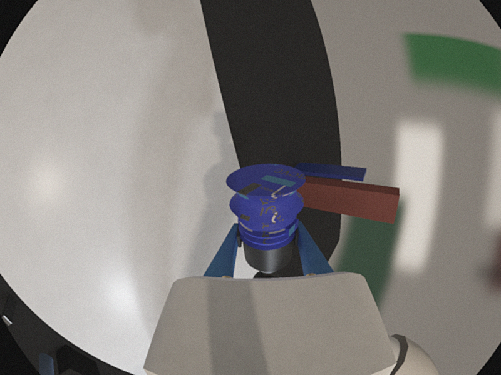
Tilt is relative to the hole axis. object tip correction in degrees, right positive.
-4
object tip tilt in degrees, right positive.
4
